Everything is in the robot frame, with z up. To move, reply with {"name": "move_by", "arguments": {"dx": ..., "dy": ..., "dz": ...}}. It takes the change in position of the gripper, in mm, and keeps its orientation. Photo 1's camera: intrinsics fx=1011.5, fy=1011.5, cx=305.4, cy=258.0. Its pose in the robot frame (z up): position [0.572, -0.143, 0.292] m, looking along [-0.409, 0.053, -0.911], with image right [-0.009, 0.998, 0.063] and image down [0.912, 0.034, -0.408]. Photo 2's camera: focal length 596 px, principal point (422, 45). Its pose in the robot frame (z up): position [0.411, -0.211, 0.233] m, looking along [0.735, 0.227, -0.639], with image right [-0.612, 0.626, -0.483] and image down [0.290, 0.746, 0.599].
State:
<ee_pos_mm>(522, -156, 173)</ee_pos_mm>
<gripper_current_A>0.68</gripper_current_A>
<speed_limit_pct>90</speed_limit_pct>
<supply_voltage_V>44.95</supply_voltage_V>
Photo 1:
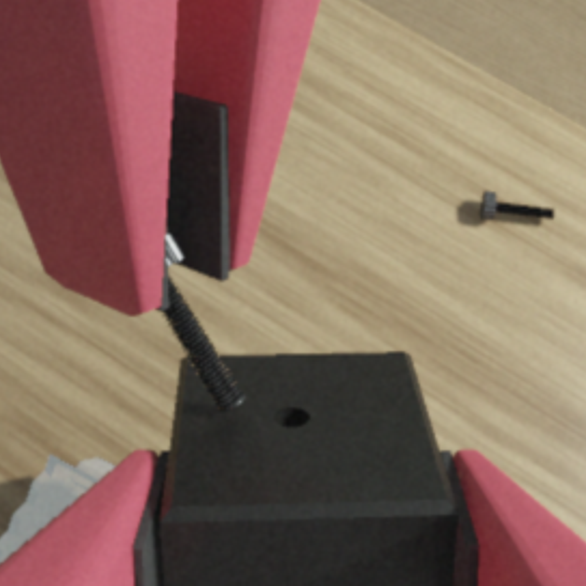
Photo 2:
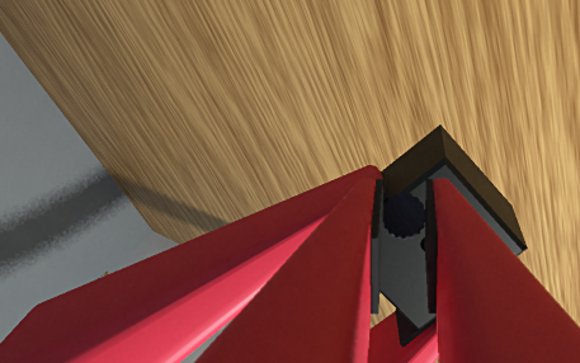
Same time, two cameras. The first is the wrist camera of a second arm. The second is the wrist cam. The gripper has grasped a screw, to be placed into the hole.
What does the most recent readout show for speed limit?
90%
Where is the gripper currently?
(522, -156, 173)
